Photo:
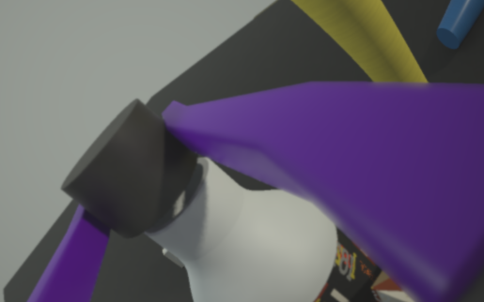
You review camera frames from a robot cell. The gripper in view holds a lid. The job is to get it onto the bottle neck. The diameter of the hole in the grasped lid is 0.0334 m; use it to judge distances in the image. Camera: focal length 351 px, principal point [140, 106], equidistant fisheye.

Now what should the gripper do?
Move the lid 2.9 mm toward the top of the picture and 0.8 mm to the near side. Then push it straight on.

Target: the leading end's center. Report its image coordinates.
[157, 192]

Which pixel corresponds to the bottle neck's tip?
[174, 194]

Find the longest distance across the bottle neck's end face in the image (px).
95 px

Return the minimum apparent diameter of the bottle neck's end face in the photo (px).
32 px

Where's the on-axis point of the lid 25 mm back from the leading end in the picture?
[99, 143]

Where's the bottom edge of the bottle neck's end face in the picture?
[144, 230]

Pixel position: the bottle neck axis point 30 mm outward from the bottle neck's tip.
[104, 136]

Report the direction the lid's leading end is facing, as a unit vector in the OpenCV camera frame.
[0.75, 0.65, 0.11]

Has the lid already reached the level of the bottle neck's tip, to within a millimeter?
no

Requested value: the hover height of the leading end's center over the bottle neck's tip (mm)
4.7 mm

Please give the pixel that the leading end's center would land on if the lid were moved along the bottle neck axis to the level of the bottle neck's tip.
[168, 200]

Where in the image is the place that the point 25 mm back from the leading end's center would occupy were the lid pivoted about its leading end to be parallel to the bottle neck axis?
[99, 143]
